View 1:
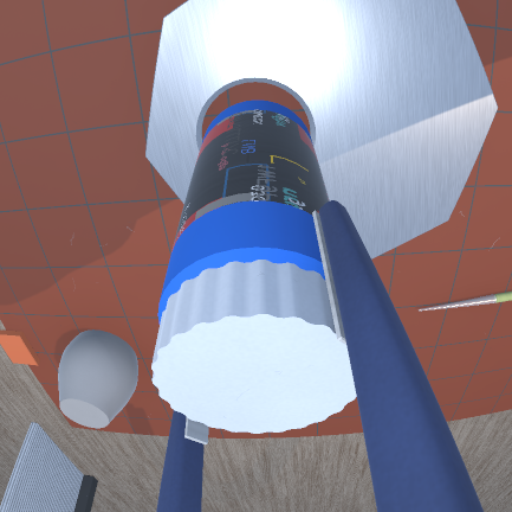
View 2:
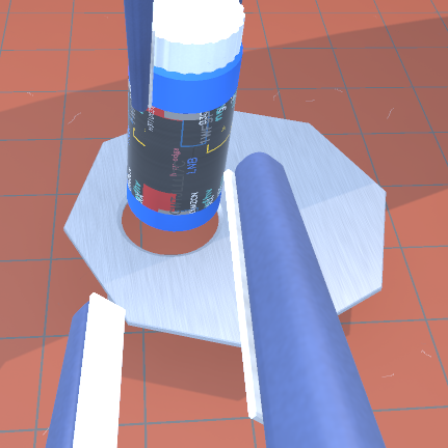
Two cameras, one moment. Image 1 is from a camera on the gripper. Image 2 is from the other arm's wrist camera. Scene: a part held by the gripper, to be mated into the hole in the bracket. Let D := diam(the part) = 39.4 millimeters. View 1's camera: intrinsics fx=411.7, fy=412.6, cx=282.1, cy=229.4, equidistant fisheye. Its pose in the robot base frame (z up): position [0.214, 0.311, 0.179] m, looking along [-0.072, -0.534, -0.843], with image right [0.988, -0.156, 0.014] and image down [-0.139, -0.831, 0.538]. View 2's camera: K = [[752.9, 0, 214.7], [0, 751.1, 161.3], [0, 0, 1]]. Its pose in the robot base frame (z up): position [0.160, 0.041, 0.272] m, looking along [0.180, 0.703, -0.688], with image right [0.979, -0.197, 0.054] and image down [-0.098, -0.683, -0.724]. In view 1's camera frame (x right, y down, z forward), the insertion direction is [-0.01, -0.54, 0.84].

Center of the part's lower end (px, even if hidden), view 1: (257, 150)
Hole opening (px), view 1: (255, 136)
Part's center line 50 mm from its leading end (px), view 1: (257, 232)
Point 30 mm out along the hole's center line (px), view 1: (251, 168)
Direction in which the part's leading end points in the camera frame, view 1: [-0.05, -0.58, 0.81]
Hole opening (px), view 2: (170, 215)
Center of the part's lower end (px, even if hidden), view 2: (173, 197)
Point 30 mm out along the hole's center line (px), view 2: (171, 166)
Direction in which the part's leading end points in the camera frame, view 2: [-0.09, 0.69, 0.72]
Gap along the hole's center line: 12.3 mm
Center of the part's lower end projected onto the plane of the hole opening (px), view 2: (173, 217)
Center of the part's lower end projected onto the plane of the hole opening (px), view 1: (258, 139)
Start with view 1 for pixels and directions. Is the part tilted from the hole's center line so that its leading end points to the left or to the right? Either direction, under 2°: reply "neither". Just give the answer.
Left
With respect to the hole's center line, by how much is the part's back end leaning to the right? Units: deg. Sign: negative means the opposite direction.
3
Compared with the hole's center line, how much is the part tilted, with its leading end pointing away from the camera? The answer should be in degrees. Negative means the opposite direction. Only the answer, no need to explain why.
-3
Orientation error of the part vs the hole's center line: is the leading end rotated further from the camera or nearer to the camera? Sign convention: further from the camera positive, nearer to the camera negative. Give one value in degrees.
-3
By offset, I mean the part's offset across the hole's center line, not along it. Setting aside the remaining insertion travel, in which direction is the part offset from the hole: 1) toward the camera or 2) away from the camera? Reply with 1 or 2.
2
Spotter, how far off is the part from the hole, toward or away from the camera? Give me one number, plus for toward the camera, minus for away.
-0.9 mm
